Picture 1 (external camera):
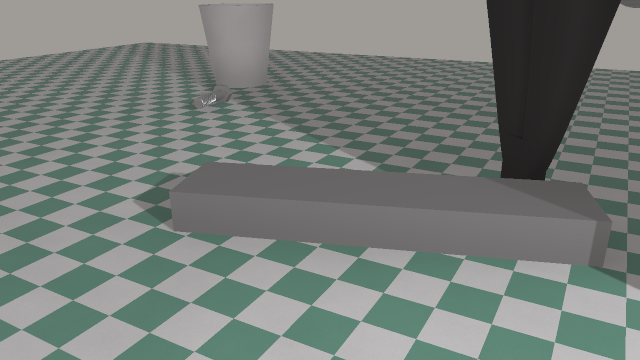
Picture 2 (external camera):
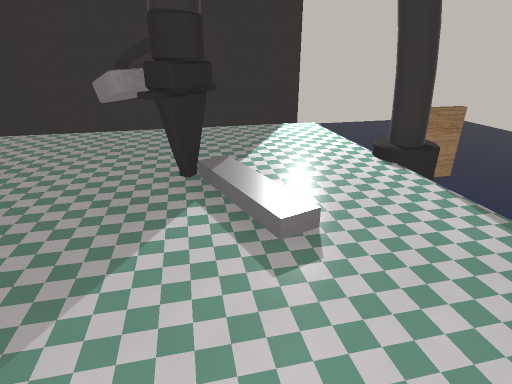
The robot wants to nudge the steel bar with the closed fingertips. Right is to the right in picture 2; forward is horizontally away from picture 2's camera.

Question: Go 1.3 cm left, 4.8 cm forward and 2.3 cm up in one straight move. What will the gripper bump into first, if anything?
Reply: Nothing
